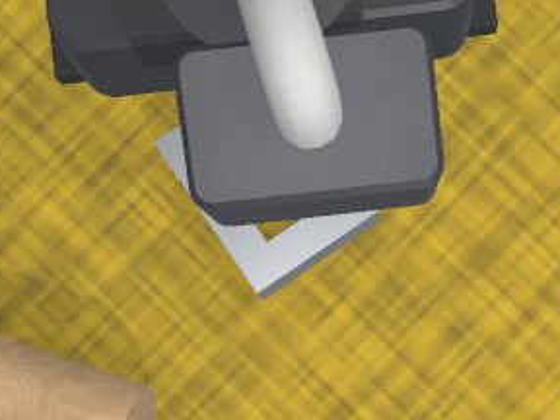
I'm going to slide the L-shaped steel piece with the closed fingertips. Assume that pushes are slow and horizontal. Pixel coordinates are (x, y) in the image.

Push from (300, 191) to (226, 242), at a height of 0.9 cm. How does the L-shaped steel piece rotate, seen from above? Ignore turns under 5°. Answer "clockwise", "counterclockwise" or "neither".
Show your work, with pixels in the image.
In the image, it goes mostly left.
The center of mass is at (261, 219).
The push's line passes through the center of mass.
Pushing left, through the center of mass, slides it with almost no turn.
Answer: neither
